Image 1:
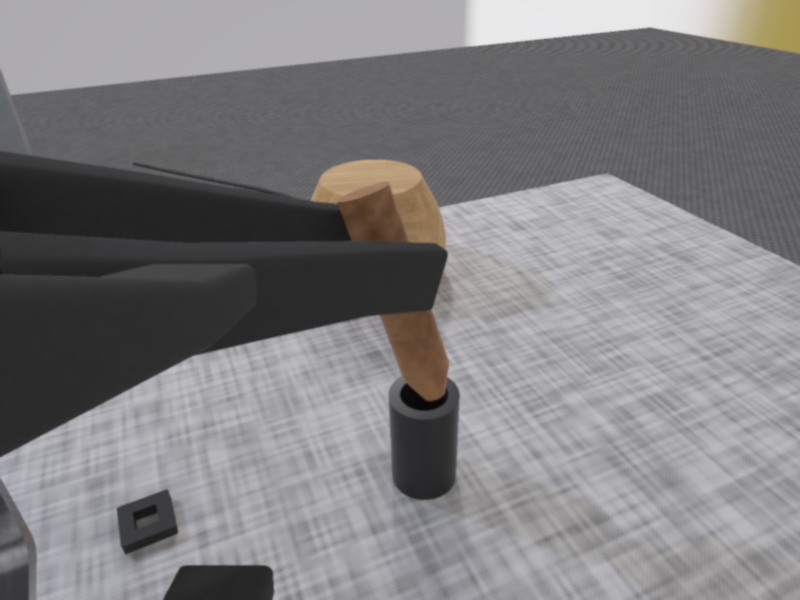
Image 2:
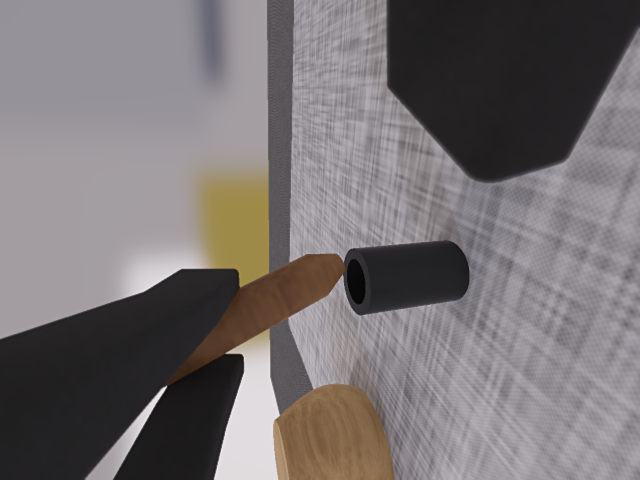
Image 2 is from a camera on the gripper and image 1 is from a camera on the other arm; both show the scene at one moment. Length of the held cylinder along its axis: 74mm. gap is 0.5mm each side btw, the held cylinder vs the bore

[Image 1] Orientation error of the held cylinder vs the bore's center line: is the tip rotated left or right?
right

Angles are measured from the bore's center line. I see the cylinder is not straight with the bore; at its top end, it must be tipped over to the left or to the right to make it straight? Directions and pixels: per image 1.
It must be tipped to the right.

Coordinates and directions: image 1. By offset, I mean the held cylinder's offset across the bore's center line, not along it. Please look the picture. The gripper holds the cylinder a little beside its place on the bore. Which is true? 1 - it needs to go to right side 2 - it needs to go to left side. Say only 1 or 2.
2

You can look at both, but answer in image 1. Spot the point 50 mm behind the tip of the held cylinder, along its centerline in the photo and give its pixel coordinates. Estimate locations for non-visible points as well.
[388, 264]

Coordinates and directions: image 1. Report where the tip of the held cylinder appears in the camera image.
[434, 394]

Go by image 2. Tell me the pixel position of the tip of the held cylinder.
[339, 262]

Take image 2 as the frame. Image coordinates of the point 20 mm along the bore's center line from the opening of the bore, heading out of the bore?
[306, 287]

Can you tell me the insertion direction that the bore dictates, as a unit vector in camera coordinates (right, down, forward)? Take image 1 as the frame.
[0.02, 0.84, 0.54]

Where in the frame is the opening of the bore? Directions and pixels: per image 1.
[424, 393]

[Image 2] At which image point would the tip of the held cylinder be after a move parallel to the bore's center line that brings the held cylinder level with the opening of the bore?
[358, 260]

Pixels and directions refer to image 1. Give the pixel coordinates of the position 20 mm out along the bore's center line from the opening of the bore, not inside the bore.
[423, 351]

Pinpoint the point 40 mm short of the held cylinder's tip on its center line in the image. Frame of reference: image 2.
[241, 314]

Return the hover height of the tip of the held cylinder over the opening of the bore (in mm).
8 mm

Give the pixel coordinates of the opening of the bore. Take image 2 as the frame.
[355, 281]

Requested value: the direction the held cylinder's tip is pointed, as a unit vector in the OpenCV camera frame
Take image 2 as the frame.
[0.84, -0.42, 0.34]

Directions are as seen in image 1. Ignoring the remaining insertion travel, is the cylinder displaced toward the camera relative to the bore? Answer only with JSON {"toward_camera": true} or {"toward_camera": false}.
{"toward_camera": true}

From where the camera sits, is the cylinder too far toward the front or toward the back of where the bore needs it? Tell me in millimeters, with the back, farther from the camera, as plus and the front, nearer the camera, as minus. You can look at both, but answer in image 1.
-8 mm

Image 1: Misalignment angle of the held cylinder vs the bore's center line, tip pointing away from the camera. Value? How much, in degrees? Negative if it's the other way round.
-11

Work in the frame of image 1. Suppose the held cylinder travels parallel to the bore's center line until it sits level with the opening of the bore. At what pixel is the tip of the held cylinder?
[434, 410]
